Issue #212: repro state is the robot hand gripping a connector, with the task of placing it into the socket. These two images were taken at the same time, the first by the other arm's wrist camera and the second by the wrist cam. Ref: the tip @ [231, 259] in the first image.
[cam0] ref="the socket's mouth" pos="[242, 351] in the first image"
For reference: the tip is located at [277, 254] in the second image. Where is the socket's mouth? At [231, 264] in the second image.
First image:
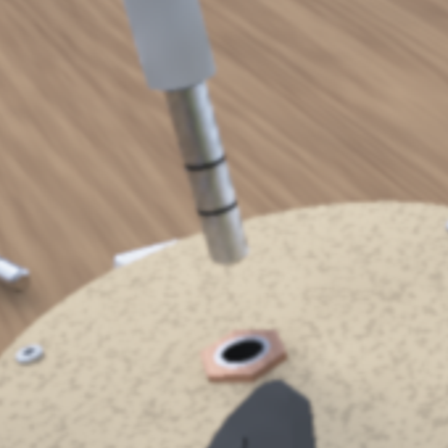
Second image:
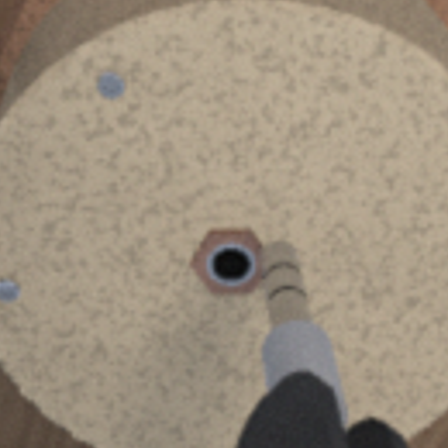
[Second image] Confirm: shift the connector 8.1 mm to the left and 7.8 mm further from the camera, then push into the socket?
Not yet. Tilt the connector's rear end 3° to the left and 2° further from the camera, pivoting on its tip. Then make that move, and slide it straight in.
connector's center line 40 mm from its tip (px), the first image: [163, 10]
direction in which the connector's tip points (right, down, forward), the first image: [0.16, 0.84, 0.51]
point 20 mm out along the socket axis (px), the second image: [233, 327]
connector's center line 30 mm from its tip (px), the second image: [296, 350]
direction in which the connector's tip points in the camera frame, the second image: [-0.14, -0.52, 0.84]
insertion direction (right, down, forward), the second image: [-0.10, -0.56, 0.83]
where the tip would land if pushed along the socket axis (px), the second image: [274, 224]
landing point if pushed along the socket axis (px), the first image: [247, 314]
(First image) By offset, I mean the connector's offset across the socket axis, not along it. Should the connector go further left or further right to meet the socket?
left
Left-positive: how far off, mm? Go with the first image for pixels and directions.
-2.4 mm
